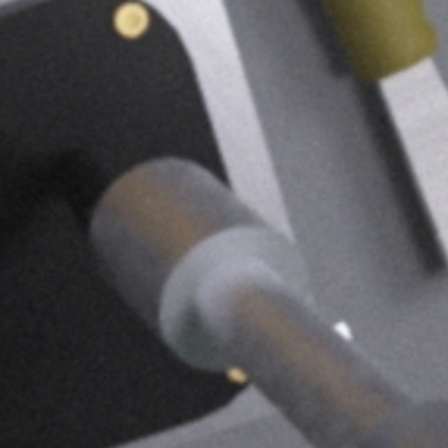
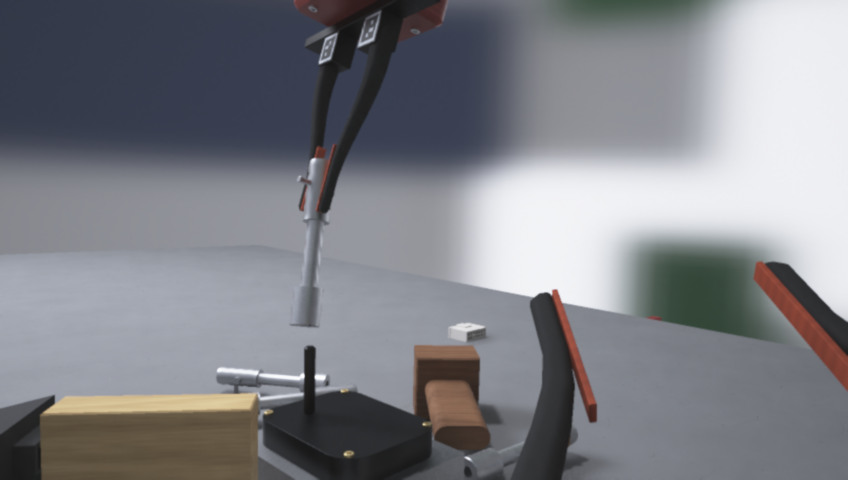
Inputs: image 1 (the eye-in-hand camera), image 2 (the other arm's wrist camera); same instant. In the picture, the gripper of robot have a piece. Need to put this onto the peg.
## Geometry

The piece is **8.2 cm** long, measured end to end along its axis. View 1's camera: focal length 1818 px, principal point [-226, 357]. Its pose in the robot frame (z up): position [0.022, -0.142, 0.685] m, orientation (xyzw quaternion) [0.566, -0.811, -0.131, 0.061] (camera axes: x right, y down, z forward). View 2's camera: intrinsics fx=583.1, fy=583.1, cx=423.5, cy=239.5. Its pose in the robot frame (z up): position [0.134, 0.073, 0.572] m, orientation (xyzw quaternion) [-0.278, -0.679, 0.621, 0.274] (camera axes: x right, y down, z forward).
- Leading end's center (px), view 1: [157, 226]
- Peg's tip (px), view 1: [108, 225]
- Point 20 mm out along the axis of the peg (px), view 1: [135, 270]
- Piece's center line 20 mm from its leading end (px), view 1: [243, 308]
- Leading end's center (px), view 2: [304, 326]
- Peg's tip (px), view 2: [310, 346]
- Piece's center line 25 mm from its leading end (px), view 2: [310, 274]
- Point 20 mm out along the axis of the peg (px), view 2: [310, 304]
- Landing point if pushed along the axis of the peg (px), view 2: [304, 344]
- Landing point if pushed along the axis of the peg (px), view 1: [143, 207]
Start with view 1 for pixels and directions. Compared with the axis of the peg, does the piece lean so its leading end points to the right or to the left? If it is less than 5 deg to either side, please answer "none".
Left
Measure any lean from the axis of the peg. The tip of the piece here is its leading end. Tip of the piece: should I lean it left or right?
Right.
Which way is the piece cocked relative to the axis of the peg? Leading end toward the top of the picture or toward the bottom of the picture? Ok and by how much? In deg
9 deg up
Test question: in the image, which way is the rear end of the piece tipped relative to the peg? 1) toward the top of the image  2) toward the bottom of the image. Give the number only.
2
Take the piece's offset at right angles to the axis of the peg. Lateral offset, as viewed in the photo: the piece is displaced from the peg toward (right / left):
Right
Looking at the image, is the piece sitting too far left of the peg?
No
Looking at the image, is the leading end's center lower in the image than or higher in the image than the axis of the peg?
Higher
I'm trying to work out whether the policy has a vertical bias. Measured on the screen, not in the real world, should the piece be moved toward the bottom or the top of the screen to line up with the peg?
Bottom
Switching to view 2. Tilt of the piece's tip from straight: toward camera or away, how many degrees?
Toward, 16°
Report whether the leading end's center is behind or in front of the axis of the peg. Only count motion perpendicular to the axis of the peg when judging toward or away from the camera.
Behind
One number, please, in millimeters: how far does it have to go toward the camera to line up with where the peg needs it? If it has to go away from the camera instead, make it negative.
+2.9 mm
